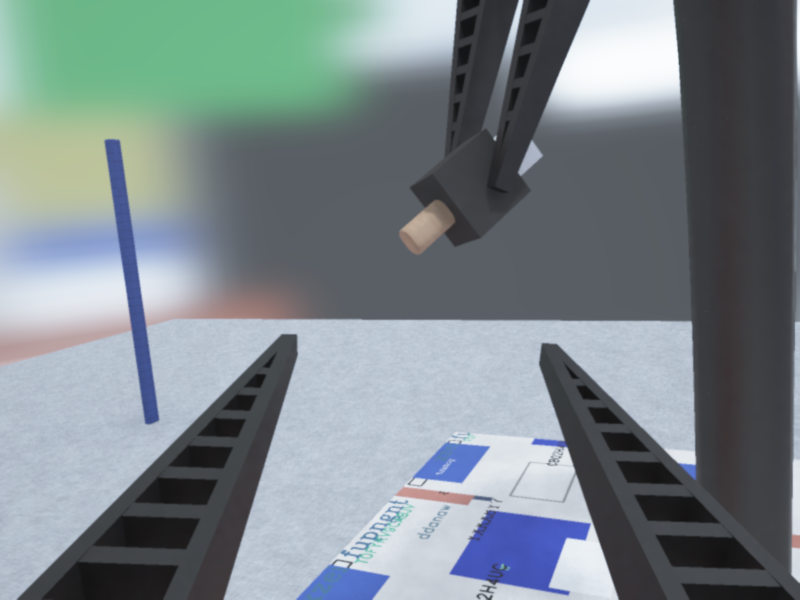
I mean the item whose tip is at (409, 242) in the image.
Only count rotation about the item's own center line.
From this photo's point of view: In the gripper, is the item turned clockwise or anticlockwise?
anticlockwise
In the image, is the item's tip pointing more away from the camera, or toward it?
toward
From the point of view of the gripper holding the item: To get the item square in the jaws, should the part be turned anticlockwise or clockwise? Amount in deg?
anticlockwise, 14°
